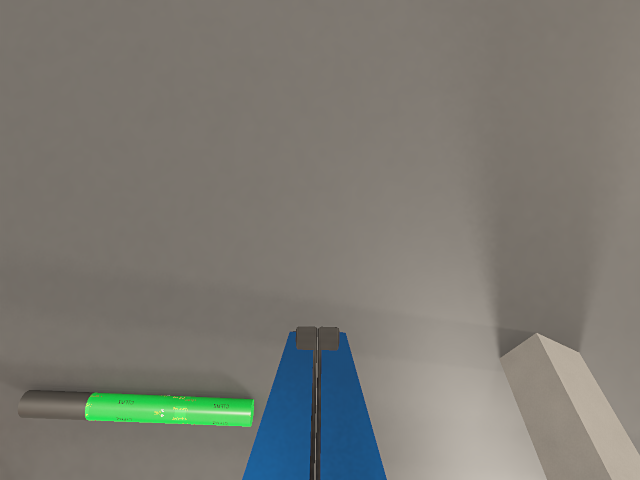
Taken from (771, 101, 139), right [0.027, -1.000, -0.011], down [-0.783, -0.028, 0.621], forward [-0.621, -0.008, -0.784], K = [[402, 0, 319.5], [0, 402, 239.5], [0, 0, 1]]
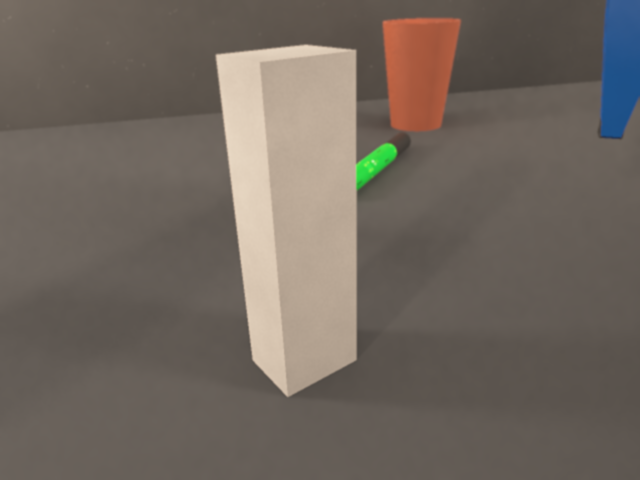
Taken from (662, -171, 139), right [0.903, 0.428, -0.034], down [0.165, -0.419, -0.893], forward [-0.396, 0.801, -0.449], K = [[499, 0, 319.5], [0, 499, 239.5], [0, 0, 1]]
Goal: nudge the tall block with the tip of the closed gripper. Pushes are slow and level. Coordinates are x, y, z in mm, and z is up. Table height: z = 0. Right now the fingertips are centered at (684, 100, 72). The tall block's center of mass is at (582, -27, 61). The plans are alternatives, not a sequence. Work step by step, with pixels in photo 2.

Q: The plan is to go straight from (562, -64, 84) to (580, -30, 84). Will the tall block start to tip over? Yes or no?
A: Center of mass: (296, 229)
Path: (176, 200) to (283, 172)
The push is 84 mm up, and the edge of the base is 17 mm past the center of mass.
Tipping takes table friction over about 0.2, and most tables have more.
Answer: Yes

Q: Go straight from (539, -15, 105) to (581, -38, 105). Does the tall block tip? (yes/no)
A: Center of mass: (296, 229)
Path: (205, 92) to (270, 112)
The push is 105 mm up, and the edge of the base is 15 mm past the center of mass.
Tipping takes table friction over about 0.1, and most tables have more.
Answer: yes
